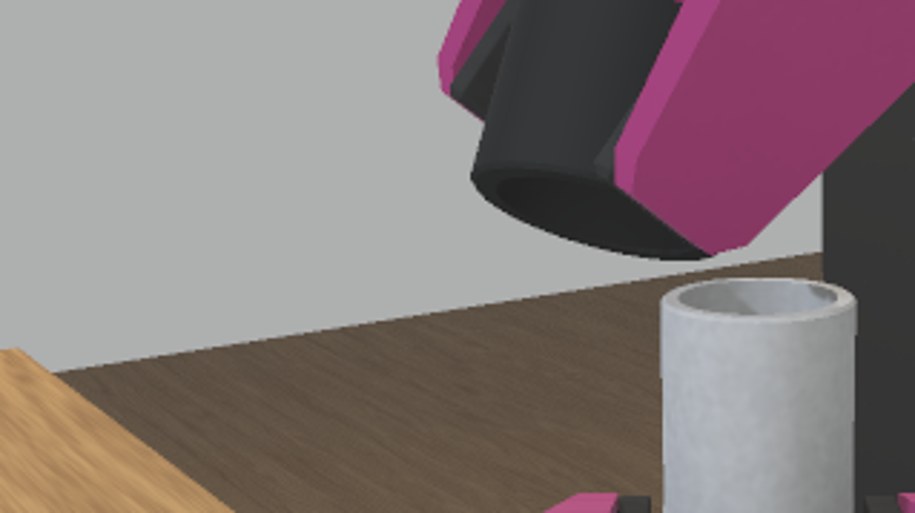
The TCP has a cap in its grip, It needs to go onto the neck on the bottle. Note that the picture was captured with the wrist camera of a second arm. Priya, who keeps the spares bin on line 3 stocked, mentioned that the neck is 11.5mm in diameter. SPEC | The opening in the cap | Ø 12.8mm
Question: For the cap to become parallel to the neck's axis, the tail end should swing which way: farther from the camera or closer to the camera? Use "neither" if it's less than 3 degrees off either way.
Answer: closer

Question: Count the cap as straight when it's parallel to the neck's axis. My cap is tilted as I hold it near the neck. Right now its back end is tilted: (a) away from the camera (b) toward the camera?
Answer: a

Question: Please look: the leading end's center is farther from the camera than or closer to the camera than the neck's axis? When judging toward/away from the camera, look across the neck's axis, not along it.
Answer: farther

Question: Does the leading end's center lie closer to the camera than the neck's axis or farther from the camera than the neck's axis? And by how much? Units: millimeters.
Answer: farther, 4.9 mm

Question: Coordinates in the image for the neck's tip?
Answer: (758, 296)

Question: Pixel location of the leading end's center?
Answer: (597, 216)

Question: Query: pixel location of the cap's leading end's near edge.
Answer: (608, 182)

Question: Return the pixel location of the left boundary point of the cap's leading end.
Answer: (470, 185)

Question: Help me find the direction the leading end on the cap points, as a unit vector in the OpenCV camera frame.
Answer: [-0.25, 0.96, -0.12]

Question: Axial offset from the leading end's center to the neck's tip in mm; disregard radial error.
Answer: 4.0 mm

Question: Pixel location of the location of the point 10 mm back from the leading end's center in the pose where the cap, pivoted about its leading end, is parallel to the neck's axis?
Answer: (593, 48)

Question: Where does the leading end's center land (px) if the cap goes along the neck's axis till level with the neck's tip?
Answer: (599, 281)
